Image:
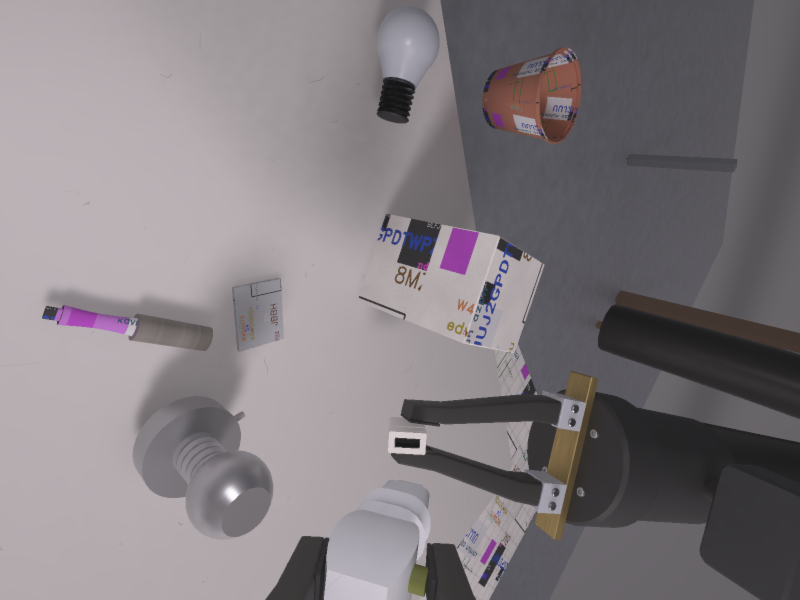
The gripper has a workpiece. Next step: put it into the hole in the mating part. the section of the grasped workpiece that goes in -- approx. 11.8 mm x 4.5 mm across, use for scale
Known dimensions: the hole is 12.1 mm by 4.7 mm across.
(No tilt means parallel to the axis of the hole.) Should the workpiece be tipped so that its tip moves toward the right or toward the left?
Its tip should move toward the left.
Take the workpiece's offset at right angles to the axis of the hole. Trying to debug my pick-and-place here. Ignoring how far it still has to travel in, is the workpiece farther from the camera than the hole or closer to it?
Farther
